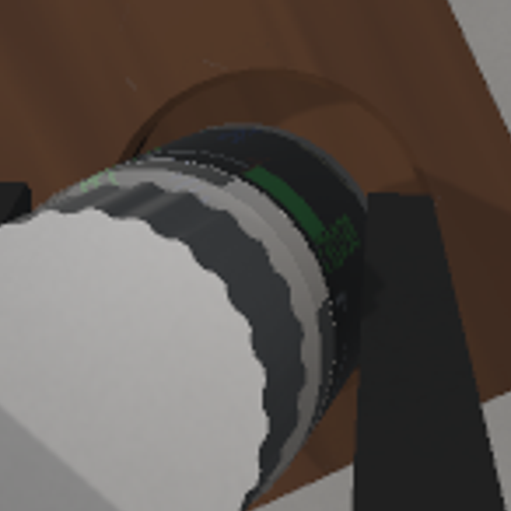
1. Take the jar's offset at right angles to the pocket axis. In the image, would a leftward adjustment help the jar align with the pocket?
No
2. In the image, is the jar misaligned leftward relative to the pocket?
Yes
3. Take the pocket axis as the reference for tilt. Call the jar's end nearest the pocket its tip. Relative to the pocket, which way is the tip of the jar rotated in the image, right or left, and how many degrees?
Right, 9 degrees
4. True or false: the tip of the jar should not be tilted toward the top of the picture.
False
